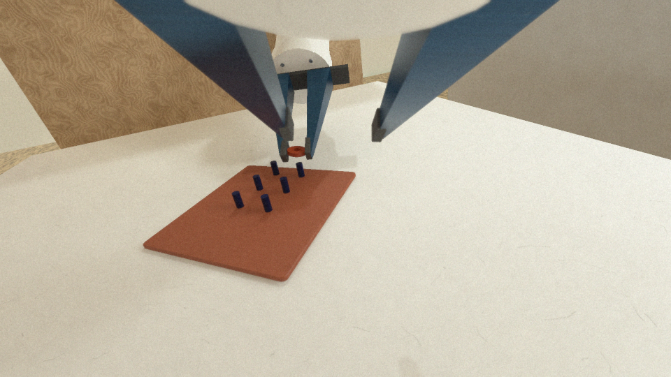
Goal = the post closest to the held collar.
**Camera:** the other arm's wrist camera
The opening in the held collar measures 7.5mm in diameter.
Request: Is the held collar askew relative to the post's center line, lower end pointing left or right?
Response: Left

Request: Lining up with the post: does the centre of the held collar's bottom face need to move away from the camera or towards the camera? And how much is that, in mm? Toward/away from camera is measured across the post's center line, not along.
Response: Unclear from this view: probably between 9.0 mm towards and 2.0 mm away. I'd look again from closer, or from another side.

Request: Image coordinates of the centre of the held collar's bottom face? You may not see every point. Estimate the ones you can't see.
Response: (296, 153)

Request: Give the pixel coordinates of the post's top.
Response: (298, 163)

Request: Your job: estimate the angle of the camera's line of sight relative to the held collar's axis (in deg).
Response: 66

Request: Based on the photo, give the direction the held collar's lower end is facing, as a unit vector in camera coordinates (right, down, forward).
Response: [-0.03, 0.86, 0.51]

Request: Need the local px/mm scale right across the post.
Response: 1.0

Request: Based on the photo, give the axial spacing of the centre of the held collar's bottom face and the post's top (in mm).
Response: 11.2

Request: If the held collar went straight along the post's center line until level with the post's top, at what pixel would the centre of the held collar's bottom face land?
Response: (299, 163)
